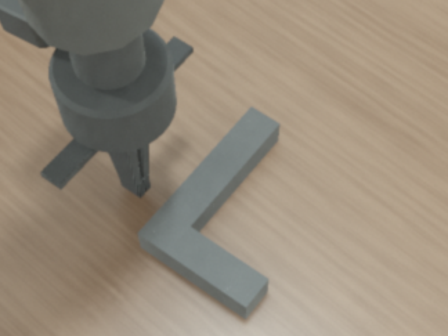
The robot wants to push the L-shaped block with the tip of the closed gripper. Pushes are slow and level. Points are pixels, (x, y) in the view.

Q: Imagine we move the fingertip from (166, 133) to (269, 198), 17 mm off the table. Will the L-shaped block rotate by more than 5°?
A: Yes
